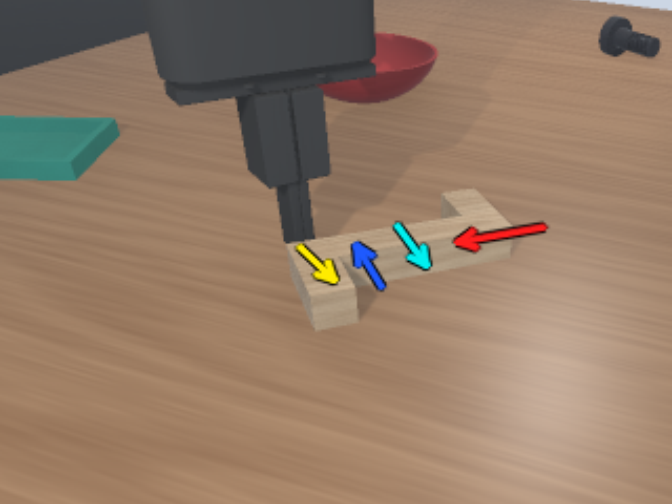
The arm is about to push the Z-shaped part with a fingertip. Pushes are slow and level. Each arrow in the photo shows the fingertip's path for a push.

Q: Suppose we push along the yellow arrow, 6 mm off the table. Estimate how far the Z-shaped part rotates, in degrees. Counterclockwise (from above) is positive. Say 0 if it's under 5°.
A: 19
